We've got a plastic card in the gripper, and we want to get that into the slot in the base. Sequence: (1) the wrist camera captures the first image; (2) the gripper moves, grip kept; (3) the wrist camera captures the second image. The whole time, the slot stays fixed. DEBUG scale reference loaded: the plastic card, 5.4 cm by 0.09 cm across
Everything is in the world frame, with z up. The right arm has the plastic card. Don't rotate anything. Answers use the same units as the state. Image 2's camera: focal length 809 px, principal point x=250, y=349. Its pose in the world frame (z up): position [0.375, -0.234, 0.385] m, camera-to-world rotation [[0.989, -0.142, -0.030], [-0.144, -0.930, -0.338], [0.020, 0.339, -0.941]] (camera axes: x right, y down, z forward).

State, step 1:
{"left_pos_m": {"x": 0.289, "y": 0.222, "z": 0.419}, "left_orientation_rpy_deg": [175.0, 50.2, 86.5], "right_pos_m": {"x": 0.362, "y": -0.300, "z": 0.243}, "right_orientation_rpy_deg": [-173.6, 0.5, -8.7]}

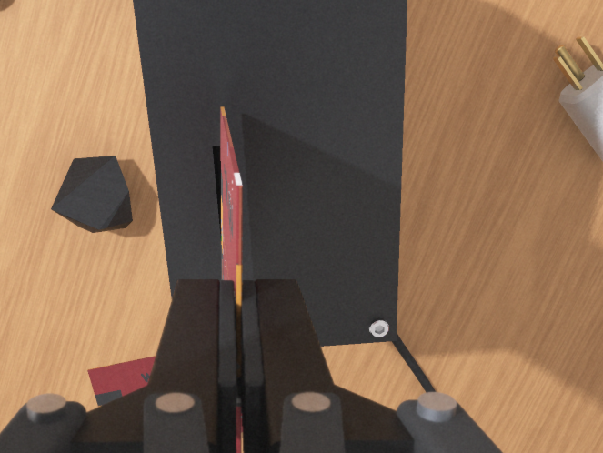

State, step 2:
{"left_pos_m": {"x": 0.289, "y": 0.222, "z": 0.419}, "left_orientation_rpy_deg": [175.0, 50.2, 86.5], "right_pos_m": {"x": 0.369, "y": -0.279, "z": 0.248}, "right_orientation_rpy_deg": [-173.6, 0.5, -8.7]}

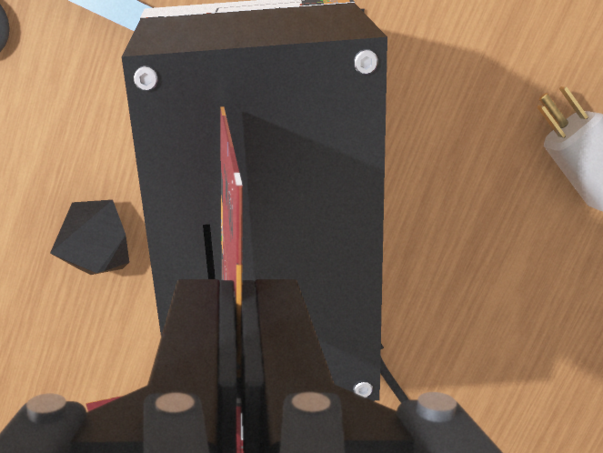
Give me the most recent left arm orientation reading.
[175.0, 50.2, 86.5]

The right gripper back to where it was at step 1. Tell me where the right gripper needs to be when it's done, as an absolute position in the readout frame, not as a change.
{"x": 0.362, "y": -0.300, "z": 0.243}
